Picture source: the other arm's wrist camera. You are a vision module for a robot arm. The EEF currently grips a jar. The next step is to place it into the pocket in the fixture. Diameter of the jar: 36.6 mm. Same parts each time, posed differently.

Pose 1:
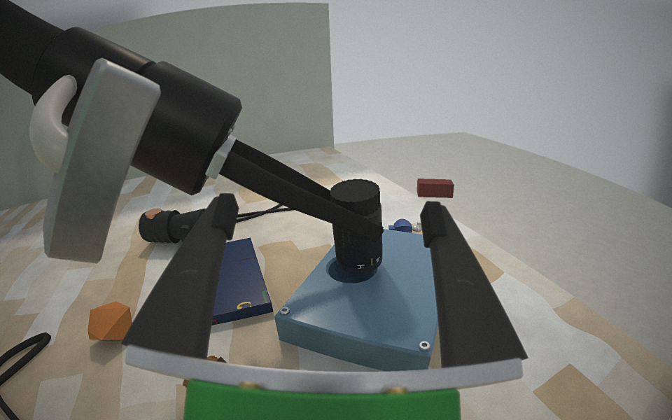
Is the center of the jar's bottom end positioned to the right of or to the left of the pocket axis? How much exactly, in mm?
right, 6.4 mm

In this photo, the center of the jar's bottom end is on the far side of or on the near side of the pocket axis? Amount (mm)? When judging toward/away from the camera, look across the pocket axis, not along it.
far side, 1.9 mm
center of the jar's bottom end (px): [359, 260]

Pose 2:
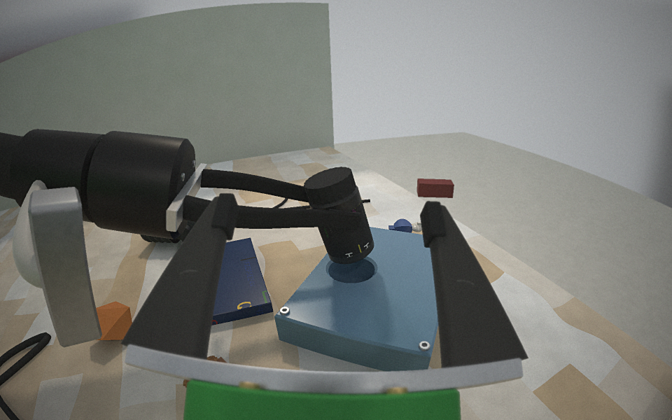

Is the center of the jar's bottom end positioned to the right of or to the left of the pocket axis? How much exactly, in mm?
right, 0.4 mm

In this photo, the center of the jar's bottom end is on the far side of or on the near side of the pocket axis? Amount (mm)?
near side, 0.1 mm
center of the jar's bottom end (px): [351, 250]

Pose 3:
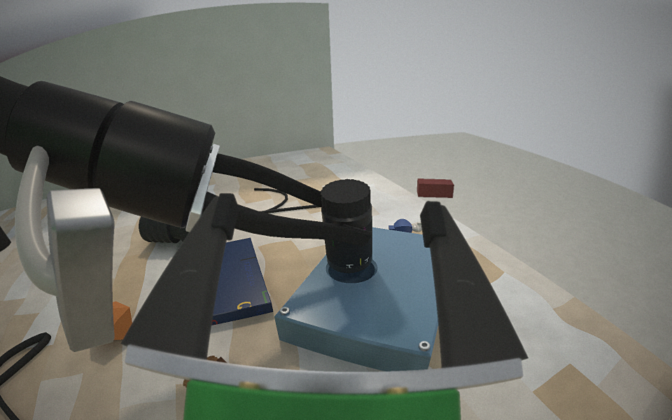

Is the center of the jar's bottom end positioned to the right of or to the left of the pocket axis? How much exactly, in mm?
left, 1.5 mm

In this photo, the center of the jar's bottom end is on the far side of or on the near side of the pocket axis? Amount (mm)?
far side, 4.7 mm
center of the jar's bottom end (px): [349, 259]

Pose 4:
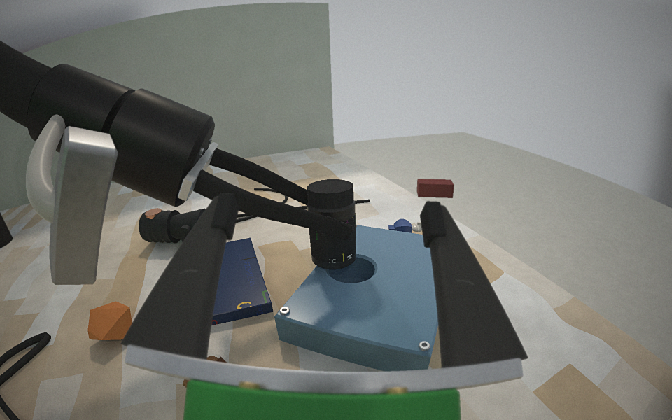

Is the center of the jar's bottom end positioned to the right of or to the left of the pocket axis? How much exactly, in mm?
left, 14.1 mm

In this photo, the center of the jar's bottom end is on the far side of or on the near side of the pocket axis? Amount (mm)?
far side, 9.9 mm
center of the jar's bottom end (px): [334, 259]

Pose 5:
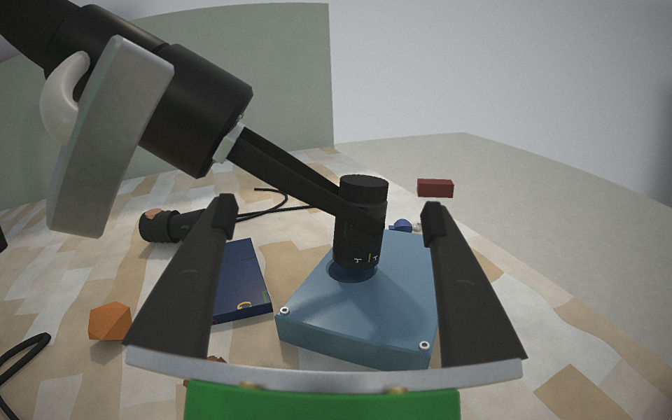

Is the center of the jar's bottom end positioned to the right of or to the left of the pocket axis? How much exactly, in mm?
right, 3.0 mm

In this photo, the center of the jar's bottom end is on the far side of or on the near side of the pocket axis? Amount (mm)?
near side, 4.1 mm
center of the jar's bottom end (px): [355, 259]

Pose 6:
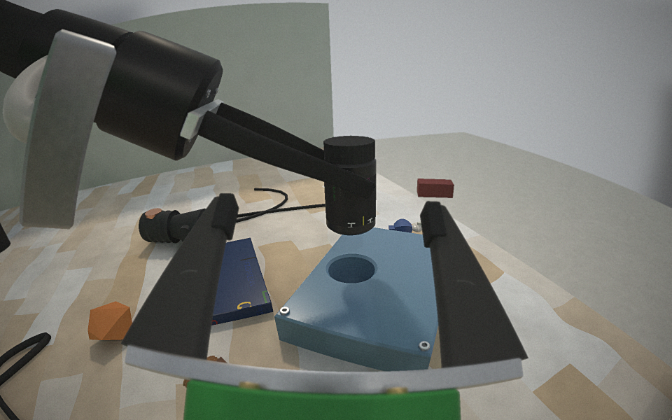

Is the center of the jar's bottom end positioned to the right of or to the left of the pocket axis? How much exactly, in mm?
0.0 mm

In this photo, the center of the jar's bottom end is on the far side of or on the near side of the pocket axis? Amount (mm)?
0.0 mm
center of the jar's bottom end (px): [351, 224]

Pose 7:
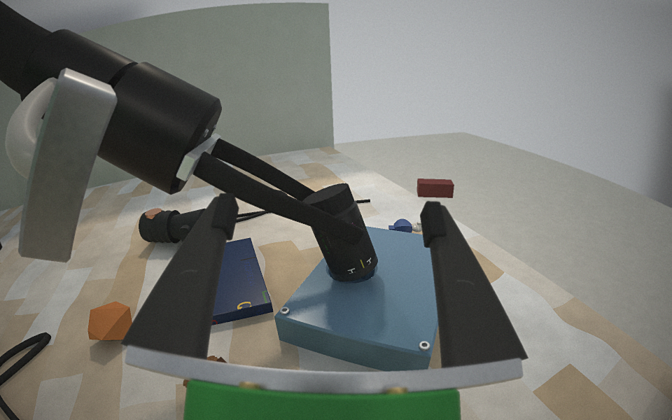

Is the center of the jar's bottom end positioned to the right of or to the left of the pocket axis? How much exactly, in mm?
right, 3.3 mm

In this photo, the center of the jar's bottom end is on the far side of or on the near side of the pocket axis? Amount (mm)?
near side, 12.0 mm
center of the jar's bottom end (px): [355, 269]

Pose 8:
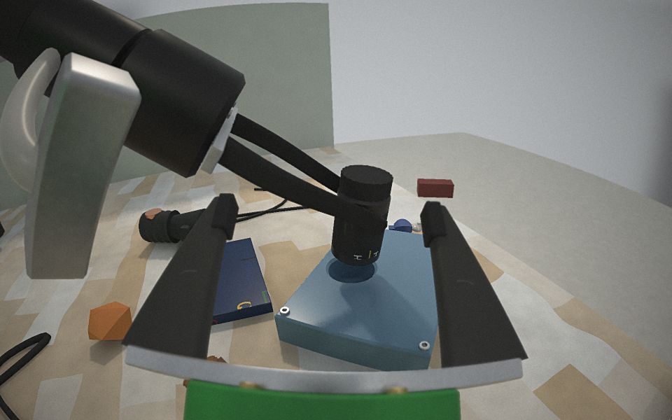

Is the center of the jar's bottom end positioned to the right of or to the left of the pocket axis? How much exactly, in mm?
right, 2.8 mm

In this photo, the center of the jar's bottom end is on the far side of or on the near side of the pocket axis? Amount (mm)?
near side, 8.2 mm
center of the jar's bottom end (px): [355, 252]
